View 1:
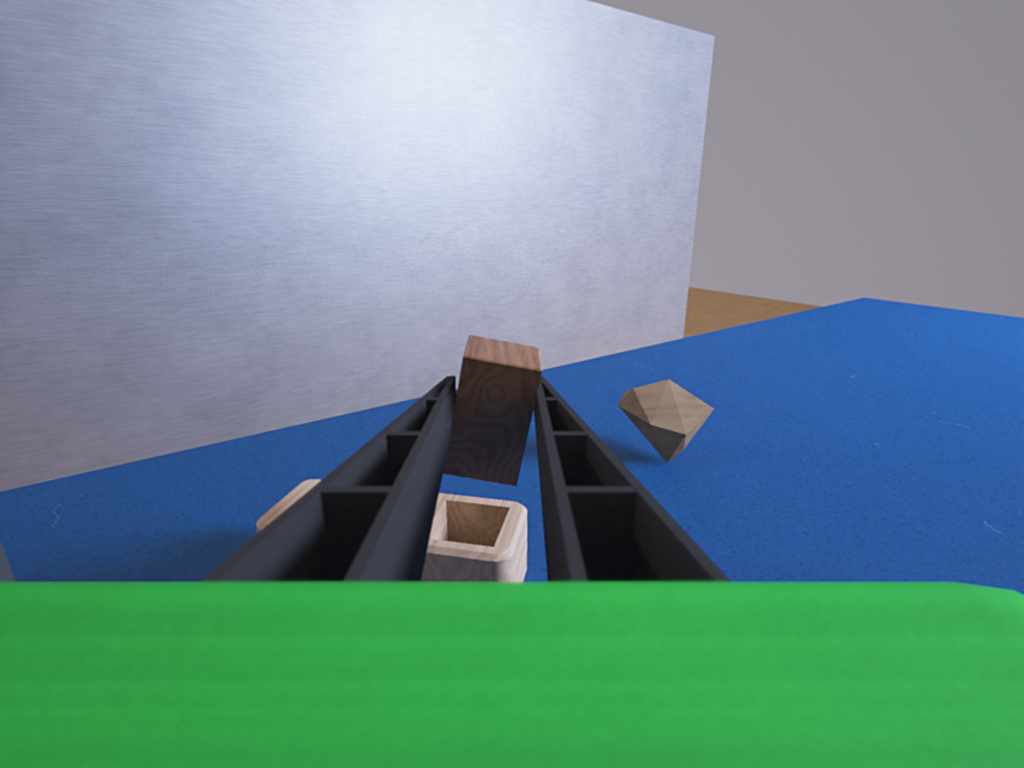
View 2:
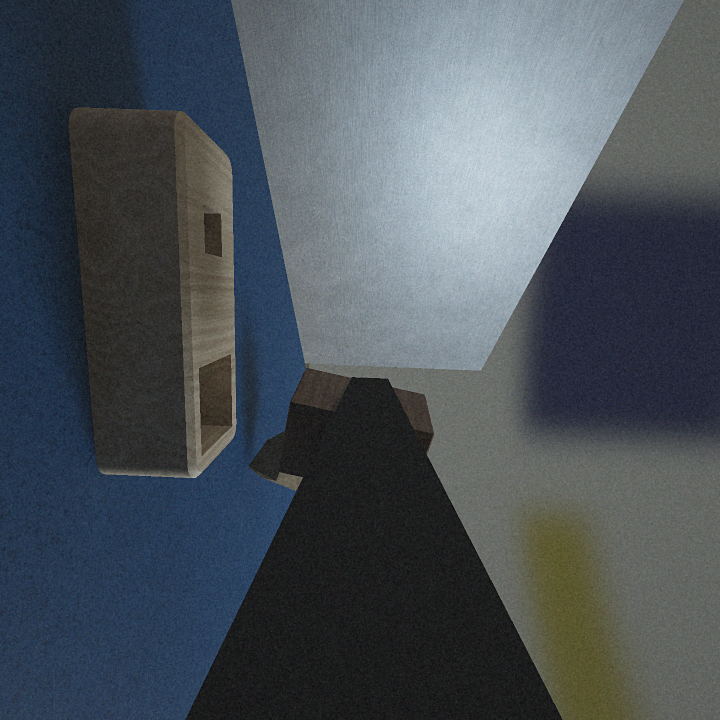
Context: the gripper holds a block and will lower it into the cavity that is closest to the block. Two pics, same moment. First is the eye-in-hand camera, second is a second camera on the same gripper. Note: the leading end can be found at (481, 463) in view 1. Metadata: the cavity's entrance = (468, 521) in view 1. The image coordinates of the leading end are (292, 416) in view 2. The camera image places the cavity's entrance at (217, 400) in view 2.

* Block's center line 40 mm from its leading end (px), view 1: (502, 355)
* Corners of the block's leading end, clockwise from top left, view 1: (452, 442), (514, 453), (514, 486), (444, 474)
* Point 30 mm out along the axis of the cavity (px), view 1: (465, 446)
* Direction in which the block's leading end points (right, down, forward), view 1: [-0.19, 0.92, 0.34]
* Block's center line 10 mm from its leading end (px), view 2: (323, 423)
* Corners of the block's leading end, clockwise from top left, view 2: (305, 369), (294, 428), (277, 469), (289, 402)
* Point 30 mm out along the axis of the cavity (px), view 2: (314, 404)
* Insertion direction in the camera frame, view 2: [-1.00, -0.04, 0.01]
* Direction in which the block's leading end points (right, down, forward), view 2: [-0.97, -0.22, -0.04]
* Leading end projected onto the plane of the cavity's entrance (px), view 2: (220, 413)
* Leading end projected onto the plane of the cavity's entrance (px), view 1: (483, 519)

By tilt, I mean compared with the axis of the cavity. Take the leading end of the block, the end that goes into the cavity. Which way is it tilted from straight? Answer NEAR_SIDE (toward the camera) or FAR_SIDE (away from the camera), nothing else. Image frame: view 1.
FAR_SIDE

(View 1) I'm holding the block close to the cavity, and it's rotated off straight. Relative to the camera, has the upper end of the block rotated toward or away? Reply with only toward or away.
toward

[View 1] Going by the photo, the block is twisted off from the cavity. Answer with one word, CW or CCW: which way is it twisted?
CCW

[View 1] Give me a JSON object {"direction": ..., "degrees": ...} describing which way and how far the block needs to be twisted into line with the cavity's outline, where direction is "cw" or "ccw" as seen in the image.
{"direction": "cw", "degrees": 12.1}

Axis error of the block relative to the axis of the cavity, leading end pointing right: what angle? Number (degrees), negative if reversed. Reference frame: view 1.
-10.6

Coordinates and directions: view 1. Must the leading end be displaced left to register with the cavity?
Yes

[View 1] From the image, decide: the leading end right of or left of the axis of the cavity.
Right

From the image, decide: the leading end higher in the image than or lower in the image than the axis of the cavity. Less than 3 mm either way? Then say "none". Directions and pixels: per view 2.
Lower
